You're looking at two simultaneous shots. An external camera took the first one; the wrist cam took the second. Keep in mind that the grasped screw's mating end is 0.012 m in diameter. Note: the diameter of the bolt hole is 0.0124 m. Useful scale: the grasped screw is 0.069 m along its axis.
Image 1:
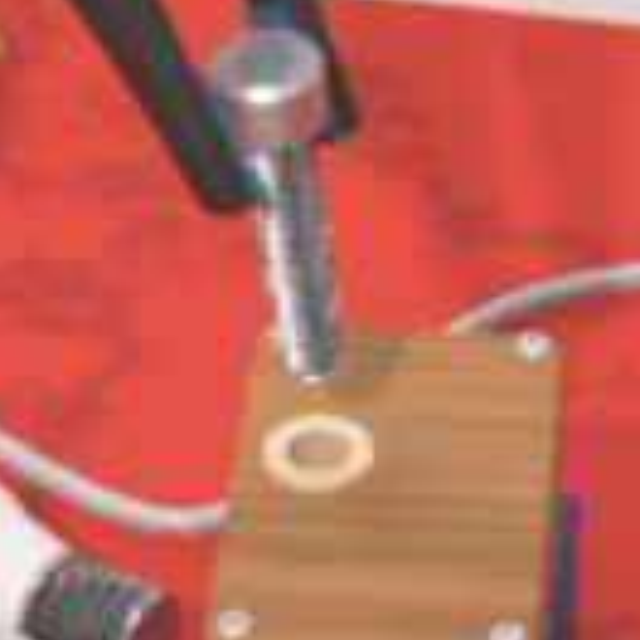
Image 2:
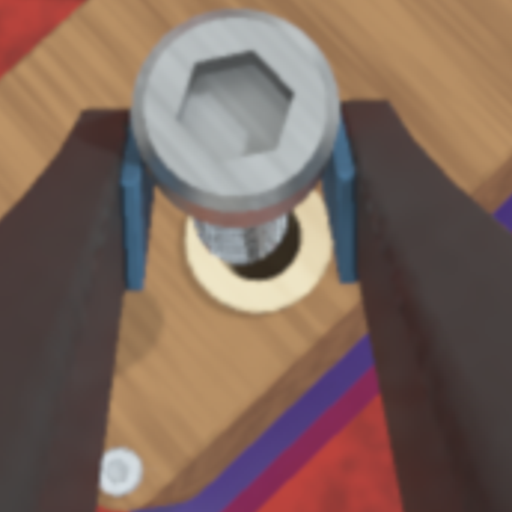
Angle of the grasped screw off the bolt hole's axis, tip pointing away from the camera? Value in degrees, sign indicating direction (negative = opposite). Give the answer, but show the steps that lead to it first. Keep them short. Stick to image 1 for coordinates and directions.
If it were straight, the grasped screw would be seen about 52° from end-on
It's seen about 47° from end-on
Its back end leans 52 - 47 = 5° closer to the camera, so its tip points farther from the camera
Final answer: +5
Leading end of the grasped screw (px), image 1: (314, 361)
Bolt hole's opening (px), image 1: (318, 449)
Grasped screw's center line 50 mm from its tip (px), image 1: (279, 147)
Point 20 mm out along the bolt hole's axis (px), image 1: (315, 363)
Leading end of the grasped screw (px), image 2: (239, 218)
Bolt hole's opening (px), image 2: (257, 236)
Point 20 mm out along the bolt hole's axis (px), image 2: (238, 217)
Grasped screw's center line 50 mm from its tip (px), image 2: (236, 145)
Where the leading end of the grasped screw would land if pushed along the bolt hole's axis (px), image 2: (258, 237)
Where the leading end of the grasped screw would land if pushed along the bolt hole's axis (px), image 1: (317, 449)
